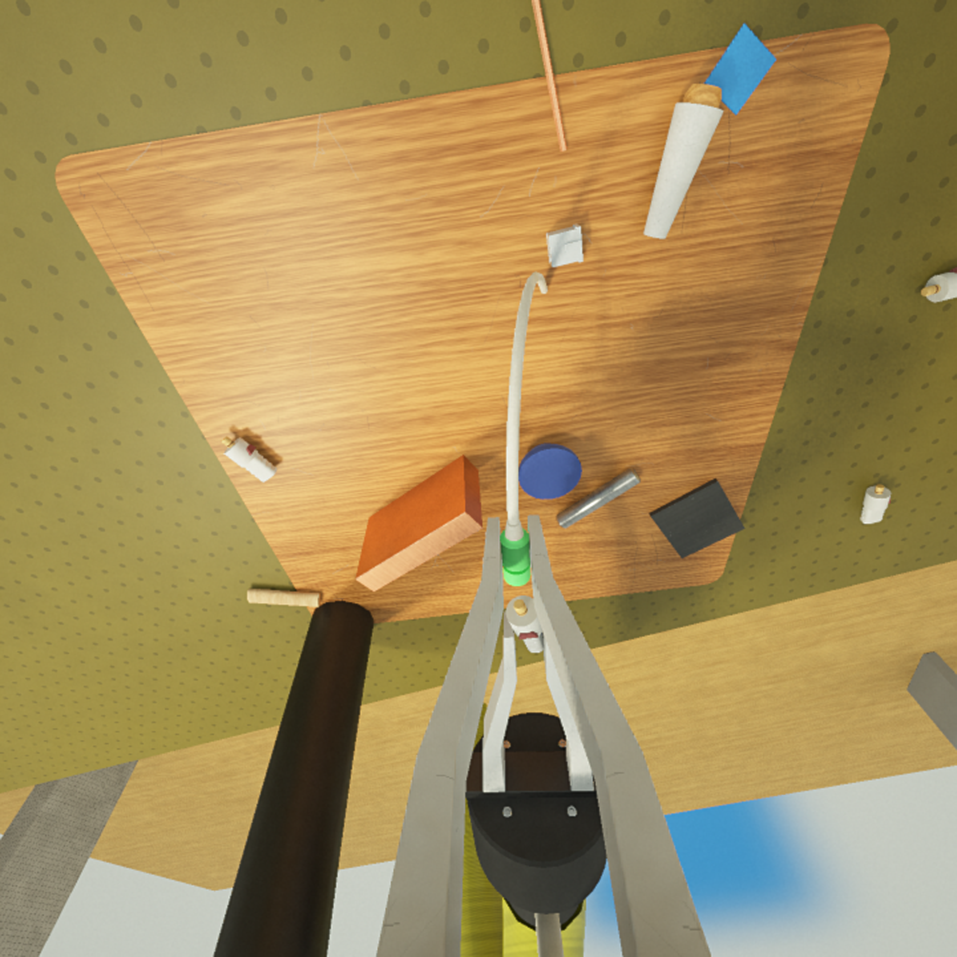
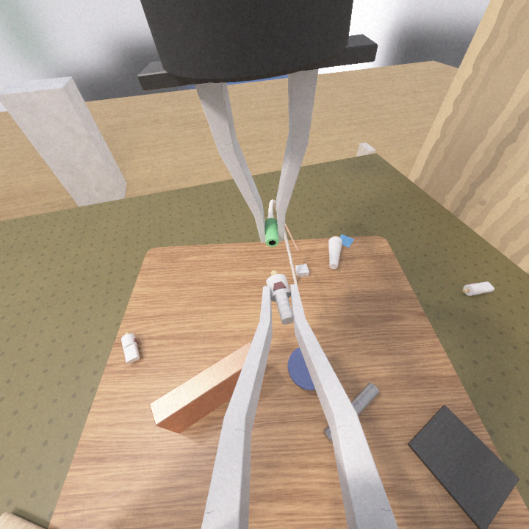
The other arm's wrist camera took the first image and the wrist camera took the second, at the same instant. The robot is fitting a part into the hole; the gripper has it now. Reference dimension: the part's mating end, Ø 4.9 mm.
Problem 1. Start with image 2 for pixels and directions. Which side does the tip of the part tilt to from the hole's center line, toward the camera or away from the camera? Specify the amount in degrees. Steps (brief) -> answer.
Tip at (273, 271)
30 mm back along its center line: (285, 310)
If it were straight, that would be at (276, 310)
The difference has a component of 1.7 px away from the camera
At about 0.67 px/mm, that's 1.7 / 0.67 = 2.5 mm
Its back end leans asin(2.5 / 30) = 5° that way, so its tip points toward the camera
=> Toward, 5 degrees
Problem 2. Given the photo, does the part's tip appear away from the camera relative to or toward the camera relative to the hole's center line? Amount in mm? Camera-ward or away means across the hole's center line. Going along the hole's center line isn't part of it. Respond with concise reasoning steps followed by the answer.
Image 2: tip at (273, 271), hole at (272, 242)
Image 1: tip at (518, 604), hole at (517, 575)
Let g be the gap along the axis, d the offset away from image 2's camera, and s the offset to the right in image 2
s ≈ -0.2 mm
In image 2 it looks 20.6 mm out along the axis: 0.76 g + 0.66 d = 20.6
In image 1 it looks 11.9 mm out along the axis: 0.59 g - 0.81 d - 0.02 s = 11.9
Solving: g = 24.4 mm, d = 3.1 mm
=> Away, 3.1 mm
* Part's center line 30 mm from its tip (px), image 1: (532, 633)
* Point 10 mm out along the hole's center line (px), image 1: (518, 590)
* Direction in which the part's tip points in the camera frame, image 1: [-0.29, -0.66, -0.70]
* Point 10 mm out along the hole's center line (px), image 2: (273, 253)
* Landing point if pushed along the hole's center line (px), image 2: (272, 245)
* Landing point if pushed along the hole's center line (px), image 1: (516, 568)
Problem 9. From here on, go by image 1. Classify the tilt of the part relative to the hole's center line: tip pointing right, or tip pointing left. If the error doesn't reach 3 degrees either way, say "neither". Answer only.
Left
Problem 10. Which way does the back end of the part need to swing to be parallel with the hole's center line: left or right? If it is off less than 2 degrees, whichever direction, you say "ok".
Left
